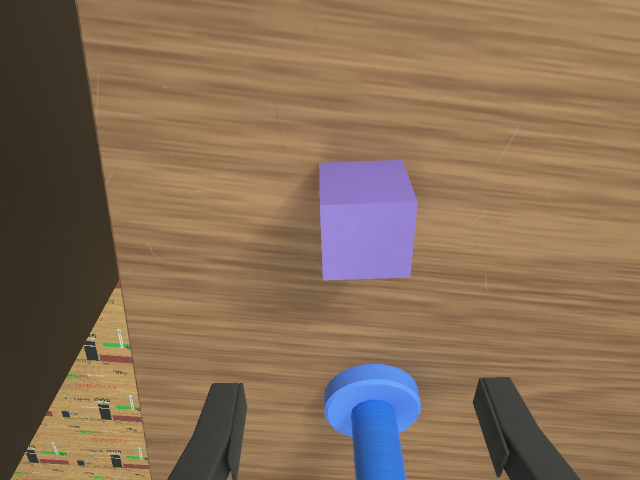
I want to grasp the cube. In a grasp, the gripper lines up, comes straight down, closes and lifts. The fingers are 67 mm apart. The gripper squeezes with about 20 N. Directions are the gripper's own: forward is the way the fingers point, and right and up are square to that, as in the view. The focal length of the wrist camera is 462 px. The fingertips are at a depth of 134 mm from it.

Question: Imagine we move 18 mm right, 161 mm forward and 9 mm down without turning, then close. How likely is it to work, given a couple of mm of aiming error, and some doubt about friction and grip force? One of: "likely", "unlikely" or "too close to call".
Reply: unlikely
